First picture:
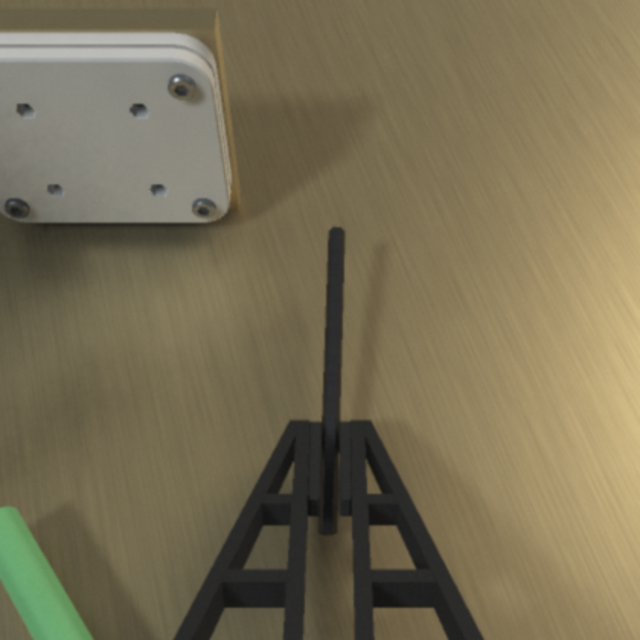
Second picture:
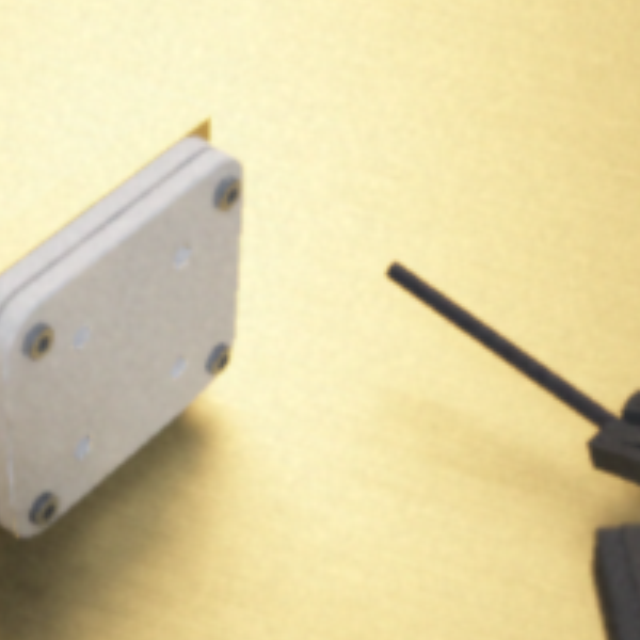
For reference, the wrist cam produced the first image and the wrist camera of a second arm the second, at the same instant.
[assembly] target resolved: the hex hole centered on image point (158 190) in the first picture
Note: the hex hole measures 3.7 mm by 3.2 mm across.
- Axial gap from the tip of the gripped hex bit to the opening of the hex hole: 12 mm
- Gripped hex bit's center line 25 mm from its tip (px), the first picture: (333, 344)
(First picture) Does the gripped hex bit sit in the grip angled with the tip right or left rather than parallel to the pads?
Right
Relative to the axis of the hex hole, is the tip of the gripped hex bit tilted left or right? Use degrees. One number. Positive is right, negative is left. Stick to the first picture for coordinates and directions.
0
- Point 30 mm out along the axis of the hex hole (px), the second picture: (348, 462)
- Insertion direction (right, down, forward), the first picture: [0.00, -0.87, 0.50]
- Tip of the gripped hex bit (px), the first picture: (336, 230)
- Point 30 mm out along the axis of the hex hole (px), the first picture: (142, 308)
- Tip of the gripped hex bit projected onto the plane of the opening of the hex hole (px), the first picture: (336, 187)
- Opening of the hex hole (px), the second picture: (178, 366)
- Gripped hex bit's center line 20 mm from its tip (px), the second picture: (494, 342)
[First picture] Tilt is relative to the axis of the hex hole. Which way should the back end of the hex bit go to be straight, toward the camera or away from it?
Toward the camera, by 9°.
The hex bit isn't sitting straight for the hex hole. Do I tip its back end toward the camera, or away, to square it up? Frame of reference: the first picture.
Toward
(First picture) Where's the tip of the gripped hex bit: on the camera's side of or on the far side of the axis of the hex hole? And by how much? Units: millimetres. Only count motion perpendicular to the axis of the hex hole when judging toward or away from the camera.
6 mm to the camera's side
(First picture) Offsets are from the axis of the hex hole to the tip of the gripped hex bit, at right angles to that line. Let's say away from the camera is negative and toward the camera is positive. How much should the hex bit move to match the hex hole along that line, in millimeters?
-6 mm
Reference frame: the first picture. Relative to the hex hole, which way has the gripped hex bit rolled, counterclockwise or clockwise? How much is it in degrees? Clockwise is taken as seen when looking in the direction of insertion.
Can't tell exactly from this view: probably between 17° clockwise and 14° counterclockwise. A closer look or another angle would help.
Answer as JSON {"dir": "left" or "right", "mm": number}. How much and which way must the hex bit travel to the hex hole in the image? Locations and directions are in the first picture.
{"dir": "left", "mm": 36}
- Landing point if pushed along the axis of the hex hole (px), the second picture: (328, 236)
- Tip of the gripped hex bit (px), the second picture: (389, 268)
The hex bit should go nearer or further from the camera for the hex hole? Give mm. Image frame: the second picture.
Nearer, 24 mm.
